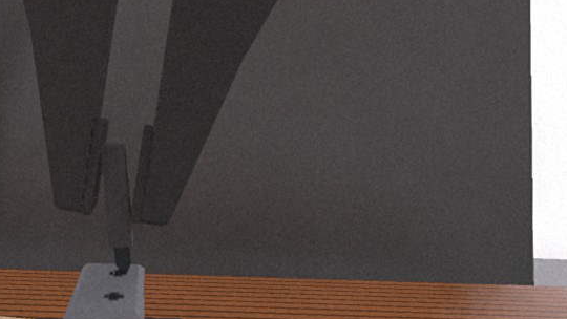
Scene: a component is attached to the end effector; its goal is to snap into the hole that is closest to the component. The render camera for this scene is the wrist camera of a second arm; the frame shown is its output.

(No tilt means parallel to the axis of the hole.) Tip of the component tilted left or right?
Right

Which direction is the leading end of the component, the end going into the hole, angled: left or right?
right

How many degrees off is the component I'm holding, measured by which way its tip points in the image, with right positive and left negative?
5°

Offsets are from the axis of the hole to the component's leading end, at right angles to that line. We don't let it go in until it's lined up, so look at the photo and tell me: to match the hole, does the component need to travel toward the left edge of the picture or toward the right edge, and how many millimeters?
Toward the left edge, 1.5 mm
